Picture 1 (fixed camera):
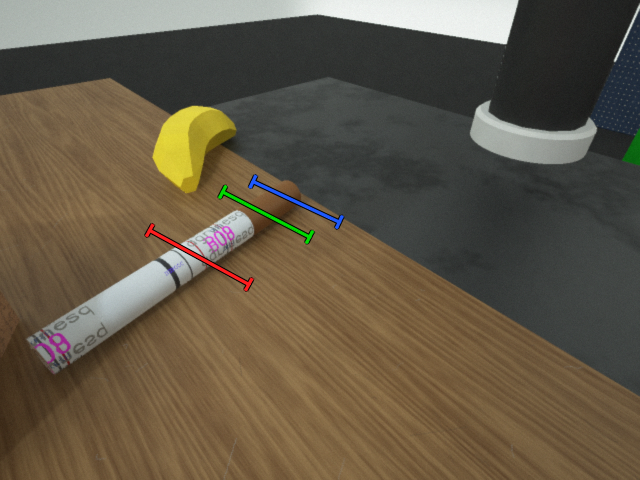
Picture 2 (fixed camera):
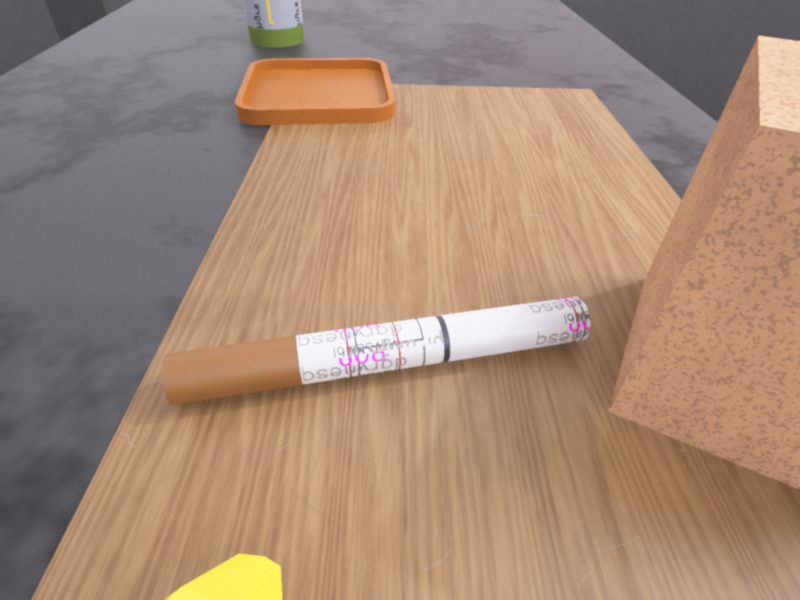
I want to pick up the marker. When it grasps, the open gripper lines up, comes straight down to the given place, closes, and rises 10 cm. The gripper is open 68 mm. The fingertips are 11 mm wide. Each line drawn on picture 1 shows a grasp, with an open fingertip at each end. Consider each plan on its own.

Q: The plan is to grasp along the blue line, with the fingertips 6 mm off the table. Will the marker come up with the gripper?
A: Yes.

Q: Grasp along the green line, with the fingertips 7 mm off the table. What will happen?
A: It's held firmly, and lifts cleanly.
